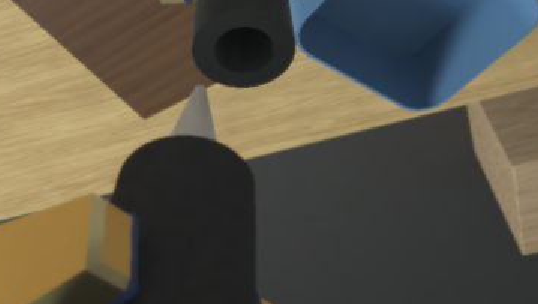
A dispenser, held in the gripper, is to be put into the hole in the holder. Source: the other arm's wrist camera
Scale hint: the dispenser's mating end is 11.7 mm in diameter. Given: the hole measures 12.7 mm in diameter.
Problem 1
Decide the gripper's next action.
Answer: Tilt the dispenser's back end 3° to the right and 7° away from the viewer, pivoting on its tip. Shift the dispenser 8.7 mm to the right. Then guide it straight in.
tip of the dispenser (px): (200, 90)
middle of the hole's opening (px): (244, 50)
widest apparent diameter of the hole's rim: 60 px
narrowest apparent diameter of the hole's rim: 46 px
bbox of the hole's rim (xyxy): [213, 26, 274, 73]
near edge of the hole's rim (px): (244, 26)
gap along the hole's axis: 11.5 mm
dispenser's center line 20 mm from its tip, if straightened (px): (195, 183)
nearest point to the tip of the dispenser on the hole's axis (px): (245, 91)
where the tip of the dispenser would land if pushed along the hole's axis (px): (202, 49)
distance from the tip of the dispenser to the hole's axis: 8.7 mm
